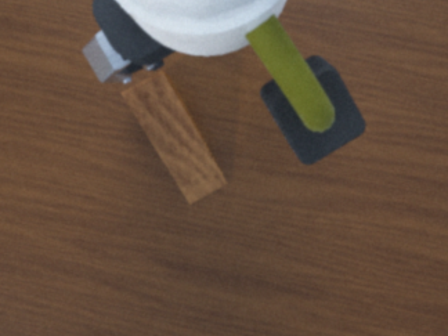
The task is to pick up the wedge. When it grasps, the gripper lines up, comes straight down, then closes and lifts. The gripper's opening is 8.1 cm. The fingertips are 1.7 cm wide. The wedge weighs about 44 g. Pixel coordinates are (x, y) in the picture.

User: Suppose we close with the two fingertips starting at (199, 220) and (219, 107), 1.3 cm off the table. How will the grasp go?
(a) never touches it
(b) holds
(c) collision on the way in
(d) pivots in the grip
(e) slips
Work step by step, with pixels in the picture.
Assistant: Way in: clear.
The fingers overlap it by 0.9 cm from their tips.
They meet a corner or a slope.
That's too steep for friction to hold.
Answer: e
